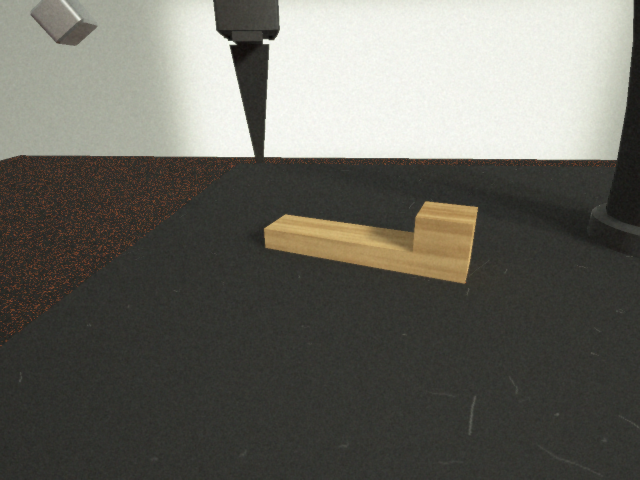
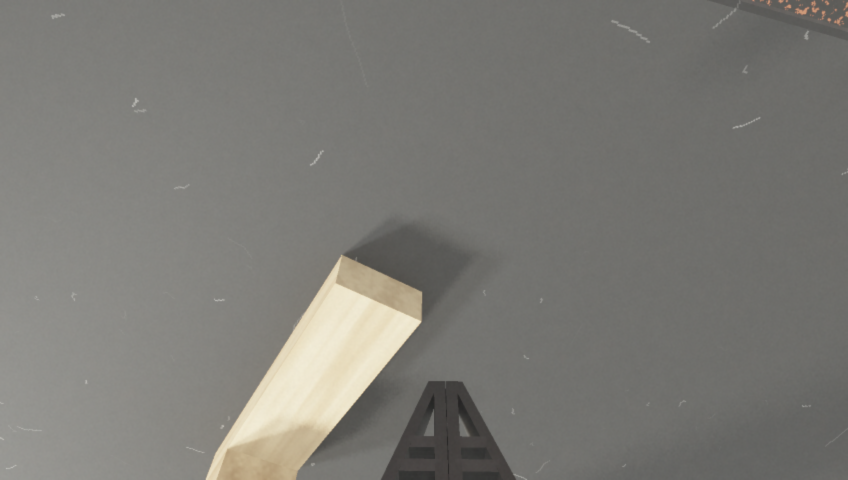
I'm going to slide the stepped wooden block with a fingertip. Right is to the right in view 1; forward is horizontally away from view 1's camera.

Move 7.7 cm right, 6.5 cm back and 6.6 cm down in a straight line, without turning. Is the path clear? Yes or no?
No
